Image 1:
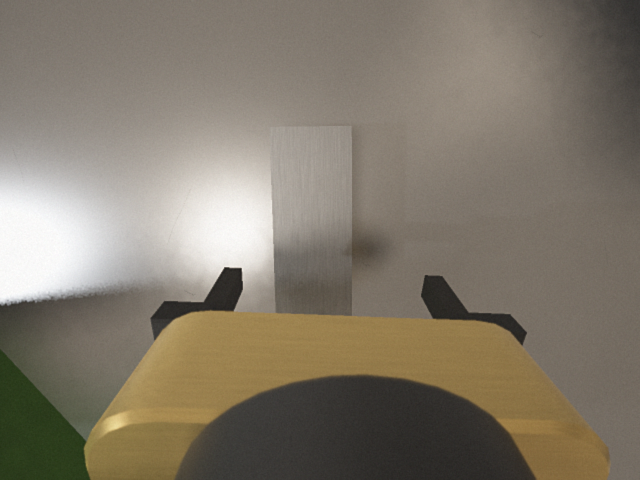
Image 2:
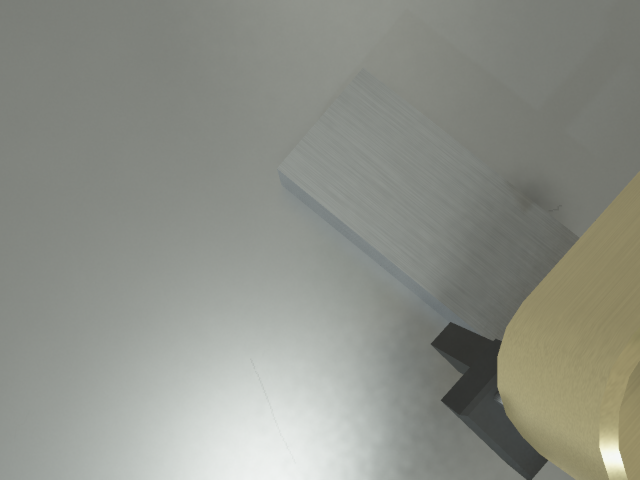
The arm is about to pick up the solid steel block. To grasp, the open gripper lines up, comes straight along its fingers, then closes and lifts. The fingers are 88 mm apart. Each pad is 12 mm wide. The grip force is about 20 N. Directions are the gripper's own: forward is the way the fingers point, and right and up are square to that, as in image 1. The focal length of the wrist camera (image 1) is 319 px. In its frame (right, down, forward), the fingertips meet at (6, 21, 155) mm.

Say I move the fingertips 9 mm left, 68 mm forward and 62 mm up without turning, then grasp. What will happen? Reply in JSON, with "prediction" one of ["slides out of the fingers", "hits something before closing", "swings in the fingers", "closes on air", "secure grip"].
{"prediction": "swings in the fingers"}
